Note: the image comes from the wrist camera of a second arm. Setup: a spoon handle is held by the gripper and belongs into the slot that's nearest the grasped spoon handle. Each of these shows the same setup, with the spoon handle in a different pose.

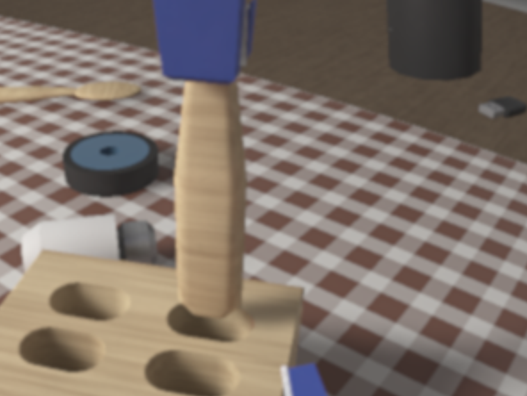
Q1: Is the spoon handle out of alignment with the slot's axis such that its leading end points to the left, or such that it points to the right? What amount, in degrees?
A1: 0°
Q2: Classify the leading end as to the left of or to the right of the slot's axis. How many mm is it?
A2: 0.0 mm
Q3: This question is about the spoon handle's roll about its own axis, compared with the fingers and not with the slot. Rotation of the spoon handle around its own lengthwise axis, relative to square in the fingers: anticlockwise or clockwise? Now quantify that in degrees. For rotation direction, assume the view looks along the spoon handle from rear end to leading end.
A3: 0°
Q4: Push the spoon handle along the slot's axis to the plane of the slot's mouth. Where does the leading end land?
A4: (209, 320)

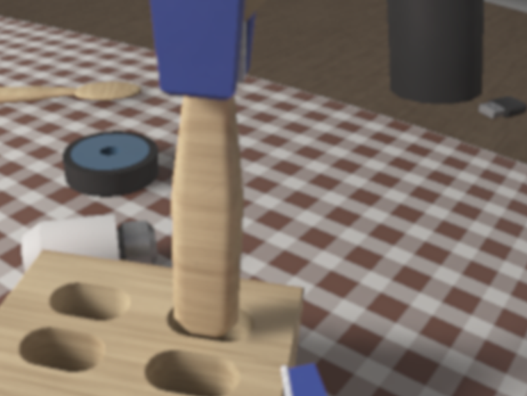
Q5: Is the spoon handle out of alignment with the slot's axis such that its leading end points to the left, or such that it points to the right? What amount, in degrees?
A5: 0°
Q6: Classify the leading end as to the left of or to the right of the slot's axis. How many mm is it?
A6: 0.9 mm left
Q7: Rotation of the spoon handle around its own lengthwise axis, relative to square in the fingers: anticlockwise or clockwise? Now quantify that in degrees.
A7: 0°
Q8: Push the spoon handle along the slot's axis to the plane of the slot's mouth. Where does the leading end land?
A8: (206, 329)
